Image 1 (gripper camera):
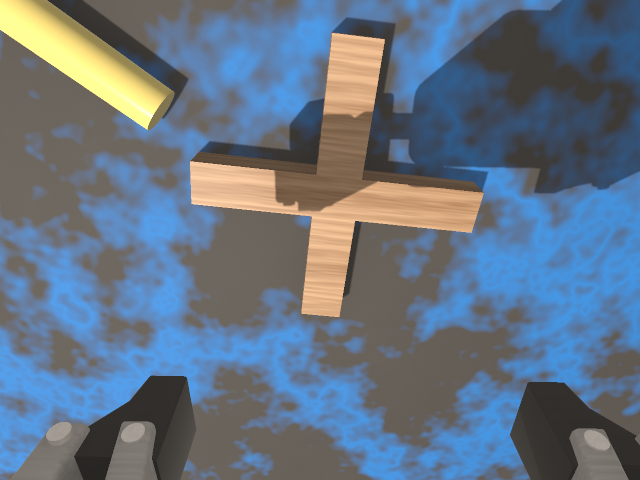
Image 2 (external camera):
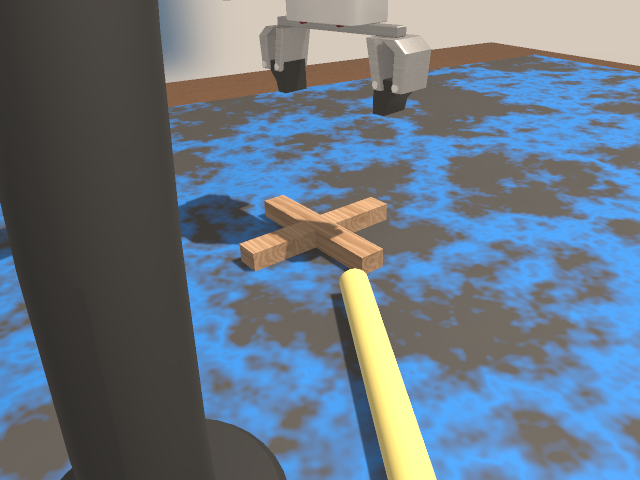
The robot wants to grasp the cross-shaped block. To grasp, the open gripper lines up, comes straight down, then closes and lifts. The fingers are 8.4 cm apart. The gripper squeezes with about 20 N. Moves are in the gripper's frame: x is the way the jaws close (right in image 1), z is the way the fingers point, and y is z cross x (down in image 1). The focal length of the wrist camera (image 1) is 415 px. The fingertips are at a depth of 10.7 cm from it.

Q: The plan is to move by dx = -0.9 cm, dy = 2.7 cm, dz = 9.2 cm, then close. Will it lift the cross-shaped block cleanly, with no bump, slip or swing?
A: Yes.

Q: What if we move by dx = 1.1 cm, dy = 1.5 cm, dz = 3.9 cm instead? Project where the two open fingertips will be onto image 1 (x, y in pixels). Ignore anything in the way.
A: [257, 346] and [493, 350]

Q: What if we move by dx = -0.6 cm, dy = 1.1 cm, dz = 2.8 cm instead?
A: [202, 358] and [457, 362]

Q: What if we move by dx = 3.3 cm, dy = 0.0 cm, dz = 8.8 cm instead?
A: [322, 245] and [510, 248]

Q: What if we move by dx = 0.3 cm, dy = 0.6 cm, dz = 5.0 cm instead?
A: [240, 306] and [466, 310]

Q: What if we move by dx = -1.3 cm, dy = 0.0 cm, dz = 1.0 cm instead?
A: [154, 374] and [455, 379]

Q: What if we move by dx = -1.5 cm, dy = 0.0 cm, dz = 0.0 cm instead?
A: [131, 404] and [458, 409]

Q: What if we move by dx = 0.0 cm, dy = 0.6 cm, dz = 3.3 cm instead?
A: [222, 335] and [472, 339]
